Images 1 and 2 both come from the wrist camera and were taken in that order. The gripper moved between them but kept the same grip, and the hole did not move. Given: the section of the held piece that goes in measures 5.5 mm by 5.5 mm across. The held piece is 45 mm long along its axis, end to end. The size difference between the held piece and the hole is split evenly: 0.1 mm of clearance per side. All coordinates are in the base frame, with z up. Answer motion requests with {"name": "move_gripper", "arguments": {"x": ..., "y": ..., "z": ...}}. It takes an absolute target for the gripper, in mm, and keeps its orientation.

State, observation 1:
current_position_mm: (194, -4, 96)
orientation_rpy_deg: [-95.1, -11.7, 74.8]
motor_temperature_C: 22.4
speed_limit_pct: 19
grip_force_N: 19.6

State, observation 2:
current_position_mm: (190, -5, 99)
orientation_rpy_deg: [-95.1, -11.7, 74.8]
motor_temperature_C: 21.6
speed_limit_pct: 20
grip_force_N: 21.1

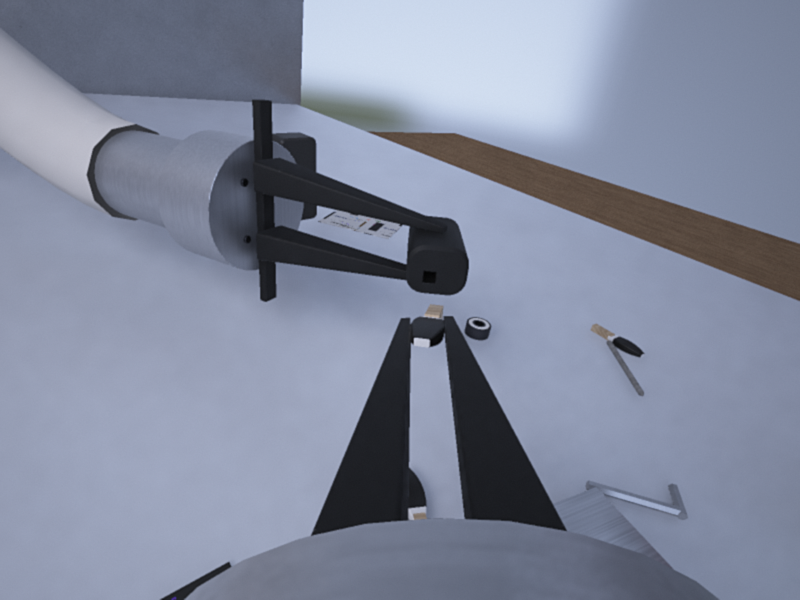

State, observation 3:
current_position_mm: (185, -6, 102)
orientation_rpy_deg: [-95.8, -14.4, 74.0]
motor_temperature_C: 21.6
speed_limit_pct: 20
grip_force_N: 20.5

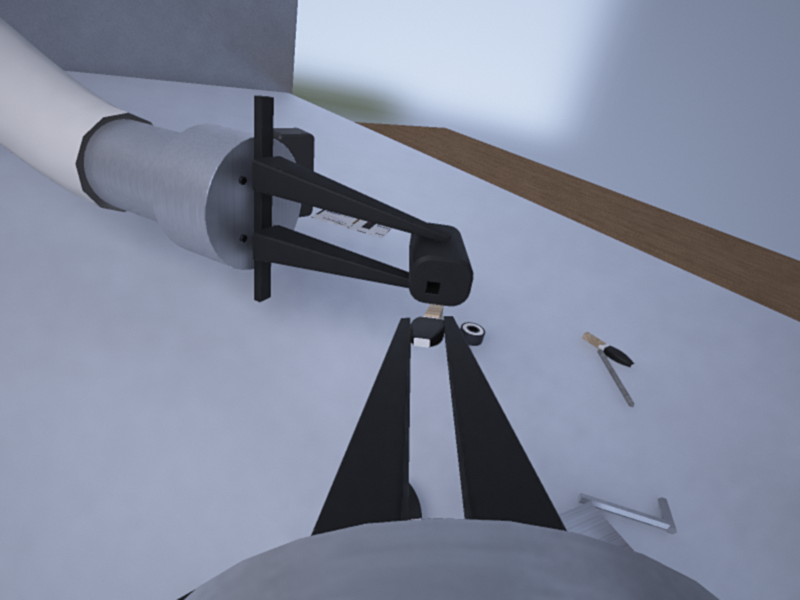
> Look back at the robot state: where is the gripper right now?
(185, -6, 102)
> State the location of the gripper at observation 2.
(190, -5, 99)
